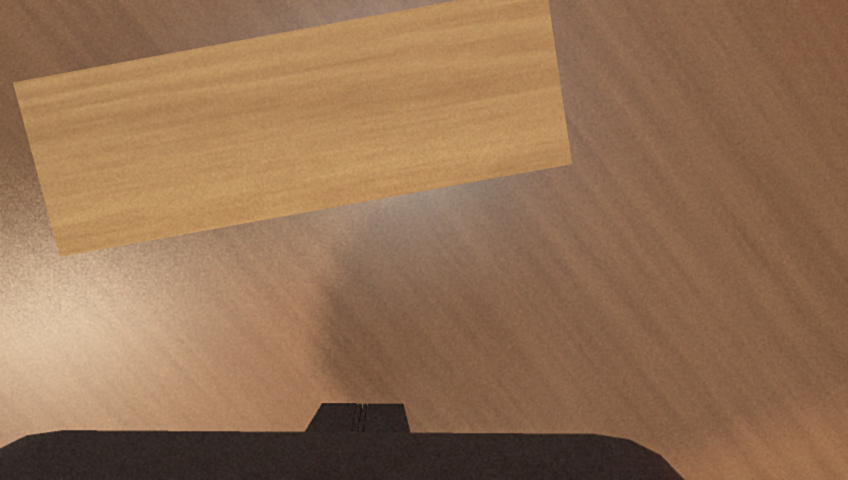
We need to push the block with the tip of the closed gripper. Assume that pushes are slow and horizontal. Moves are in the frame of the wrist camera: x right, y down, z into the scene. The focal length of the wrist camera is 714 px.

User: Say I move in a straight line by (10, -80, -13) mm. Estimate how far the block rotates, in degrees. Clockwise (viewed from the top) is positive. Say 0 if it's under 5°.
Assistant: -35

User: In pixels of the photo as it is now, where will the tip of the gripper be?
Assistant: (406, 29)

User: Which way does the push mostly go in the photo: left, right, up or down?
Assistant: up

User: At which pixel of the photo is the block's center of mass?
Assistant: (303, 123)

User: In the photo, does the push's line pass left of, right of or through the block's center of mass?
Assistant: Right of it
